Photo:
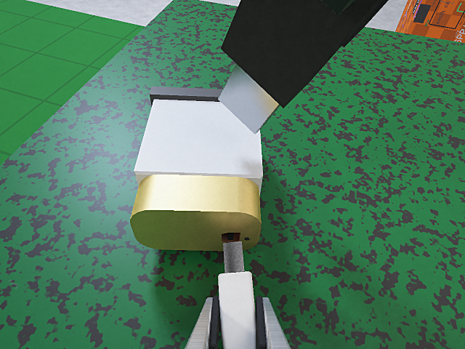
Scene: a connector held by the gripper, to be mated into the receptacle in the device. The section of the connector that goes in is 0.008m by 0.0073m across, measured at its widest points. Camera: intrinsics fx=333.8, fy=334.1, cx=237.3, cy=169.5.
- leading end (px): (232, 244)
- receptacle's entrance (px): (230, 237)
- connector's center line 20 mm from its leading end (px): (236, 297)
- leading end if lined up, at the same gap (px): (230, 244)
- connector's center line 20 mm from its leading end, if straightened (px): (231, 293)
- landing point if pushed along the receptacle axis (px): (232, 237)
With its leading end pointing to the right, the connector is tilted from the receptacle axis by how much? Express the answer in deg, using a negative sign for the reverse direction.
-5
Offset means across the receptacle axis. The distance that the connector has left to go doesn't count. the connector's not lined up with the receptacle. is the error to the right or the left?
to the right
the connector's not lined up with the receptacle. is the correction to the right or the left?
to the left
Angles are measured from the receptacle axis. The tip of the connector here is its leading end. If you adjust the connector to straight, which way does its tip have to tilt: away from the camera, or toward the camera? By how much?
Away from the camera, 14 degrees
